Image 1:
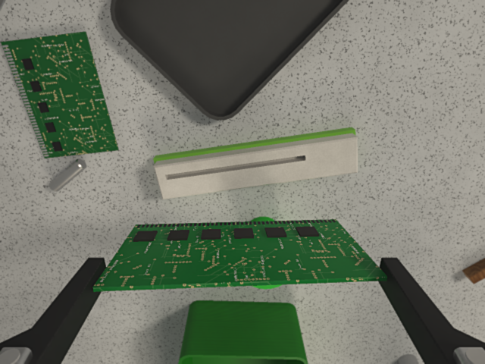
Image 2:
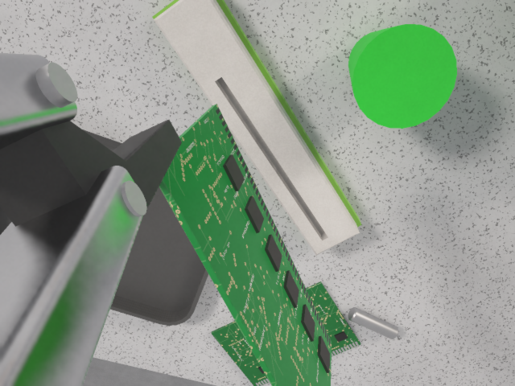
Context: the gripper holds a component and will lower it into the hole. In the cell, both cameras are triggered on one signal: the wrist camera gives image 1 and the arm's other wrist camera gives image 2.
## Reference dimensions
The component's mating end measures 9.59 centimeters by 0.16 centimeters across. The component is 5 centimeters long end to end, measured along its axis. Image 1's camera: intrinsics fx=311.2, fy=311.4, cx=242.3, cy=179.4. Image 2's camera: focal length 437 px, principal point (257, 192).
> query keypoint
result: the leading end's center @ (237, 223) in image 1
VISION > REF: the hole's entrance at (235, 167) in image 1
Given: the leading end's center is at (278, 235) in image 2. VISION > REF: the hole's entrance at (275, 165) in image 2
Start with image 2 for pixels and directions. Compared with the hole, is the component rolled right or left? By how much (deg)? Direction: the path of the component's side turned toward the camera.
right, 8°
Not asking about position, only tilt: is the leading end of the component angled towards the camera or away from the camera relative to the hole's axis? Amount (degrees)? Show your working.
If it were straight, the component would be seen about 30° from end-on
It's seen about 31° from end-on
Its tail end leans 31 - 30 = 1° away from the camera, so its leading end points towards the camera
=> towards, 1°
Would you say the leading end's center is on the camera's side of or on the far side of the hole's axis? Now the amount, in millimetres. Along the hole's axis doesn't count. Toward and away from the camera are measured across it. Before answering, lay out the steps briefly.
Image 2: leading end at (278, 235), hole at (275, 165)
Image 1: leading end at (237, 223), hole at (235, 167)
Let g be the gap along the axis, d the offset away from image 2's camera, and s the offset to the right in image 2
s ≈ 0.2 mm
In image 2 it looks 23.6 mm out along the axis: 0.36 g + 0.93 d = 23.6
In image 1 it looks 26.5 mm out along the axis: 0.35 g - 0.31 d + 0.88 s = 26.5
Solving: g = 72.7 mm, d = -2.8 mm
=> camera's side, 2.8 mm
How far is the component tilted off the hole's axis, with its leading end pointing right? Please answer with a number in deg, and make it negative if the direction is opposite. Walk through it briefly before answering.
Leading end at (278, 235)
50 mm back along its center line: (251, 344)
If it were straight, that would be at (281, 345)
The difference has a component of 30.0 px left
At about 4.32 px/mm, that's 30.0 / 4.32 = 6.9 mm
Its tail end leans asin(6.9 / 50) = 8° that way, so its leading end points right
=> 8
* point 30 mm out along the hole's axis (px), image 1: (234, 185)
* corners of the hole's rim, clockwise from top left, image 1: (165, 174), (304, 155), (305, 160), (167, 179)
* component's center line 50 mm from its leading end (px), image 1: (243, 284)
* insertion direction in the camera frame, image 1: [-0.01, -0.39, 0.92]
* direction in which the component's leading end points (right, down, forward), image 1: [-0.06, -0.26, 0.96]
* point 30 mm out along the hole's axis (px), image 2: (276, 190)
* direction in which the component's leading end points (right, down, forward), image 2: [0.17, -0.42, 0.89]
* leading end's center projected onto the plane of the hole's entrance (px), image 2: (276, 160)
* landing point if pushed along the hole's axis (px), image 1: (238, 169)
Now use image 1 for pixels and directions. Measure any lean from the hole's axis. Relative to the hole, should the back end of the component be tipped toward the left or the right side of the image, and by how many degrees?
Toward the left side, 2 degrees
